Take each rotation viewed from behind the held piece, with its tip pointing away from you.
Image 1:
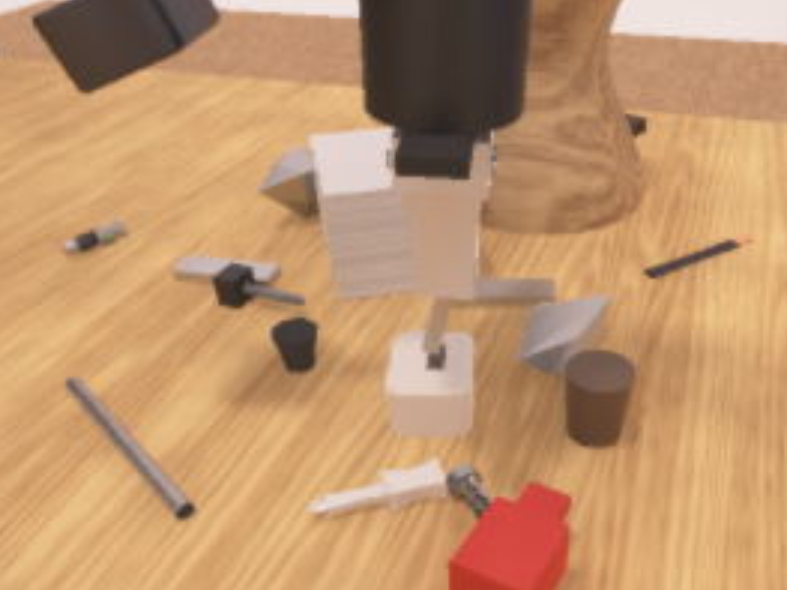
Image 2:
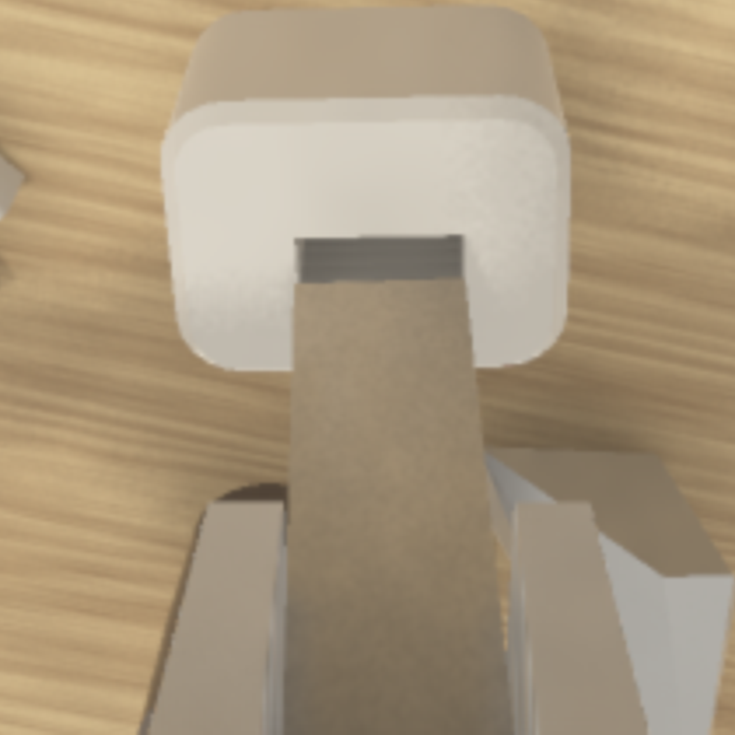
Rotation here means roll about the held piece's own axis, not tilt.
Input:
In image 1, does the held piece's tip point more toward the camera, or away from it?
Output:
away
